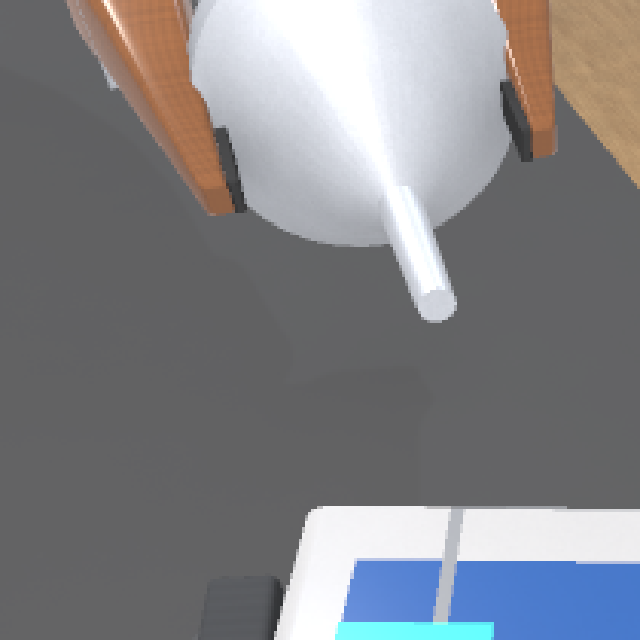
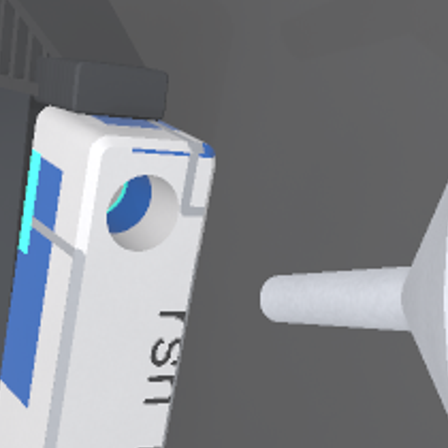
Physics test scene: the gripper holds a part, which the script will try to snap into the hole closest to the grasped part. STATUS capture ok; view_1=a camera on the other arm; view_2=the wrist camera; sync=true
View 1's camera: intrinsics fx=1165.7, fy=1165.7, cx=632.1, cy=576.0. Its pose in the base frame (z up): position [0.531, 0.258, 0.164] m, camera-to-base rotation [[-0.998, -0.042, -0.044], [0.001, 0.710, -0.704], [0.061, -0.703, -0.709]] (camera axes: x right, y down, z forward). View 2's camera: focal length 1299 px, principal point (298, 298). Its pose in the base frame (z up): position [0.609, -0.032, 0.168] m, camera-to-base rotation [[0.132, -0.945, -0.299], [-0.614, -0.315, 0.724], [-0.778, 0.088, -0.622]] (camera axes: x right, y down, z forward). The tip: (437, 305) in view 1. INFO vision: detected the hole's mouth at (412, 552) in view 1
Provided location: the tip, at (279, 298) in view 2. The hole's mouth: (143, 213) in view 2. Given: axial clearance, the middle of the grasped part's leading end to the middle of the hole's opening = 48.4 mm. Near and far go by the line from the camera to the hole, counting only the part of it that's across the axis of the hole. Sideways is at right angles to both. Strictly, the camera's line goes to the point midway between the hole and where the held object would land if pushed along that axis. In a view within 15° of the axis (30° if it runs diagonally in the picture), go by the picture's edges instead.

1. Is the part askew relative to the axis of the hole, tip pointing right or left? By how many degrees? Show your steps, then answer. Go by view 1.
Tip at (437, 305)
50 mm back along its center line: (379, 149)
If it were straight, that would be at (470, 137)
The difference has a component of 87.9 px left
At about 5.54 px/mm, that's 87.9 / 5.54 = 15.9 mm
Its back end leans asin(15.9 / 50) = 19° that way, so its tip points right
So: 19° right
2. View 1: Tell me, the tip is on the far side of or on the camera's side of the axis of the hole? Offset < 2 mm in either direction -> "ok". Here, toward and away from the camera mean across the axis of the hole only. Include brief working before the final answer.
View 1: tip at (437, 305), hole at (412, 552)
View 2: tip at (279, 298), hole at (143, 213)
Let g be the gap along the axis, d the offset away from view 1's camera, and s the offset to the right in view 1
s ≈ -3.1 mm
In view 1 it looks 39.4 mm out along the axis: 0.77 g - 0.64 d - 0.01 s = 39.4
In view 2 it looks 21.5 mm out along the axis: 0.52 g + 0.63 d + 0.57 s = 21.5
Solving: g = 48.5 mm, d = -3.1 mm
So: camera's side
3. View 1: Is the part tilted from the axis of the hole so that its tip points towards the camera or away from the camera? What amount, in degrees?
6° towards
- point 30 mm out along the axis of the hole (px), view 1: (439, 402)
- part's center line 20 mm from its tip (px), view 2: (372, 298)
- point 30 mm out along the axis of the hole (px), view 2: (233, 270)
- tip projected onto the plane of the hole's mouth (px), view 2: (124, 199)
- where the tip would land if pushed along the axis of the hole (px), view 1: (391, 533)
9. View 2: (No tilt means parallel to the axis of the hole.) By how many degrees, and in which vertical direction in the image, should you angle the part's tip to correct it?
18° up
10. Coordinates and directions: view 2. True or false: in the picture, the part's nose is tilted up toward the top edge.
False
